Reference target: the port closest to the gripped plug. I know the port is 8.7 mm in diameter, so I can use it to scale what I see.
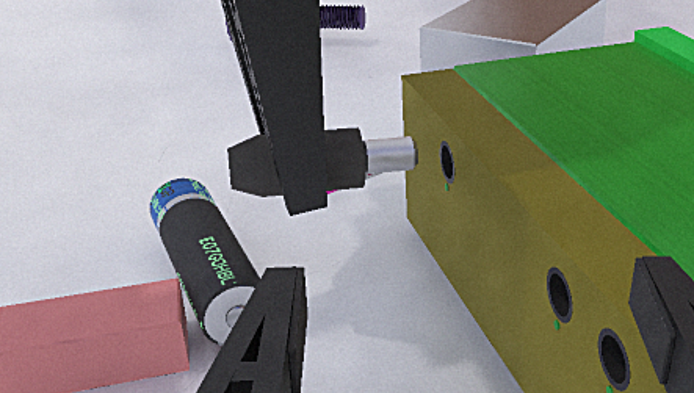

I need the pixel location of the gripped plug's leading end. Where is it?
(415, 152)
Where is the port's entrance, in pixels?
(447, 162)
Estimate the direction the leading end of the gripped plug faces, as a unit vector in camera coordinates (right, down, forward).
[0.96, -0.09, 0.26]
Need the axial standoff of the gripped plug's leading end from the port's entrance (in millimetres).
8.6 mm
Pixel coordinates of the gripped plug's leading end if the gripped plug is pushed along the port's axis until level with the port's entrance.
(448, 147)
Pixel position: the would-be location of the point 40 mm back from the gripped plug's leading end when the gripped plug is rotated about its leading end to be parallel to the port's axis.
(254, 179)
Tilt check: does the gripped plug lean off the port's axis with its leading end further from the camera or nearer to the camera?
Nearer
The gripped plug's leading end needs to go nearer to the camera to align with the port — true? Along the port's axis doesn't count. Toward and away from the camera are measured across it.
No
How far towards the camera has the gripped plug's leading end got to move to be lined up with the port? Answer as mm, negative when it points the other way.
-3.1
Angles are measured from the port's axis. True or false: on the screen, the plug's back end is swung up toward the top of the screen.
True
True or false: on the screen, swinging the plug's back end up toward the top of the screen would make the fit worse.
True
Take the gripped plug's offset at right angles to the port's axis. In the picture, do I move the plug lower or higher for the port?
Move it lower in the picture.
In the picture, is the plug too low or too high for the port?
It's too high in the picture.
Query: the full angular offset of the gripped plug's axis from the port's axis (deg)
5.9°
